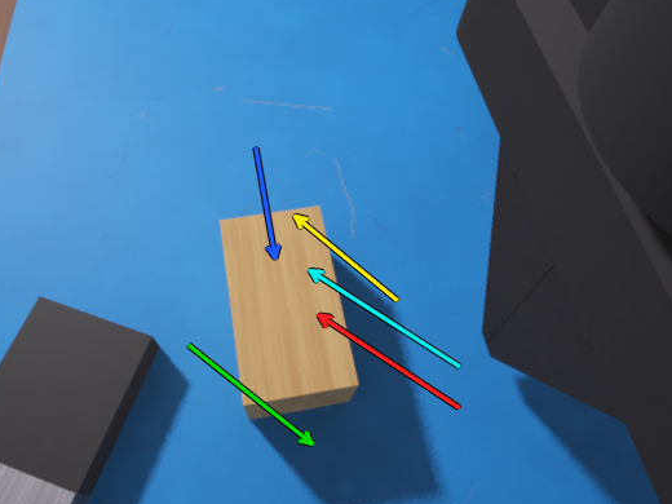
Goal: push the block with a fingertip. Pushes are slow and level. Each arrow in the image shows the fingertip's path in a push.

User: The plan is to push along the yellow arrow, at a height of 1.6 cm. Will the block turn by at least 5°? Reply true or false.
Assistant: true
